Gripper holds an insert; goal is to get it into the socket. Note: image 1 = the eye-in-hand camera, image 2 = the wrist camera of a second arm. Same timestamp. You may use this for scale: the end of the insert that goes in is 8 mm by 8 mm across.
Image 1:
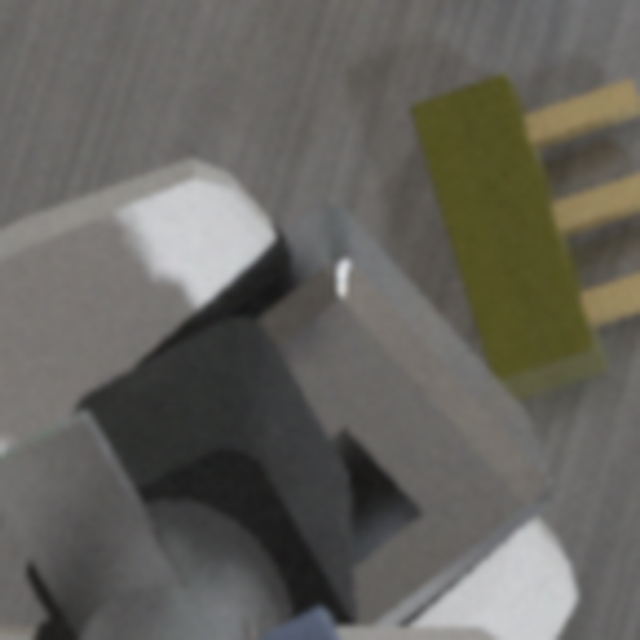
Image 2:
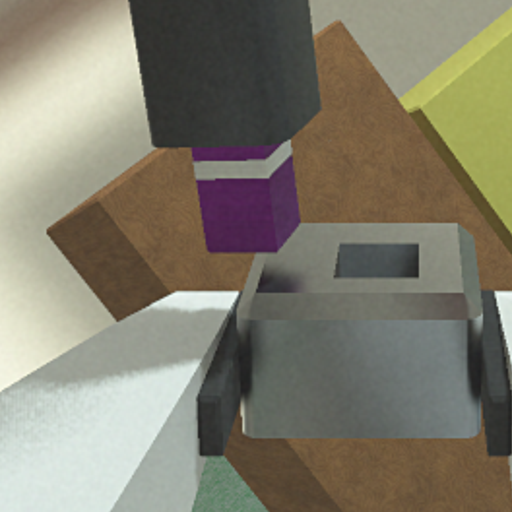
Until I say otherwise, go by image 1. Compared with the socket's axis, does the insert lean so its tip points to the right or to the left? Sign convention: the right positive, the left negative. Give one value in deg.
2
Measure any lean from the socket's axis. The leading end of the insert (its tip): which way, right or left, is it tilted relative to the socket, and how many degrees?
Right, 2°
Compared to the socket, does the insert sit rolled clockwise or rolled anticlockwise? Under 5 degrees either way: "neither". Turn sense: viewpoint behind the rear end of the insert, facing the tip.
Clockwise
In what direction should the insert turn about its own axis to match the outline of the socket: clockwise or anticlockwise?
Anticlockwise
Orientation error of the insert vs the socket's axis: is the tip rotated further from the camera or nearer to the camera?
Further
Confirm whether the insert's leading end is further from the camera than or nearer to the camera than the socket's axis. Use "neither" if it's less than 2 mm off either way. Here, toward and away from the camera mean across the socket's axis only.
Nearer
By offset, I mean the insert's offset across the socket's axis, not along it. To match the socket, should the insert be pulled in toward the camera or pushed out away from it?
Pushed out
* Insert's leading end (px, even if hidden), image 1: (216, 395)
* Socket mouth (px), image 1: (337, 507)
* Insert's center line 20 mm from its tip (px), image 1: (206, 486)
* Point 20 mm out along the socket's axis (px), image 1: (353, 632)
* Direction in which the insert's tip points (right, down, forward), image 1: [0.03, -0.22, 0.98]
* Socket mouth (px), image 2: (377, 260)
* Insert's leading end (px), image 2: (255, 239)
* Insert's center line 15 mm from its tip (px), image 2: (236, 106)
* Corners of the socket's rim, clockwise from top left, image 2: (339, 243), (419, 243), (419, 277), (333, 277)
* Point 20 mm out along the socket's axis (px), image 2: (375, 84)
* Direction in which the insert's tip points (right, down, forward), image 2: [0.09, 0.96, 0.28]
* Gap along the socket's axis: 3 mm
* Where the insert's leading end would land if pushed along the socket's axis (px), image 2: (256, 261)
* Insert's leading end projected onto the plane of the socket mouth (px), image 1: (216, 382)
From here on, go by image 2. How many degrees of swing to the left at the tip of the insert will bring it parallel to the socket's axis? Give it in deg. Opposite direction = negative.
5
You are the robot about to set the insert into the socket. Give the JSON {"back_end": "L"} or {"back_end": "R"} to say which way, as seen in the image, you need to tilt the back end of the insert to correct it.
{"back_end": "R"}
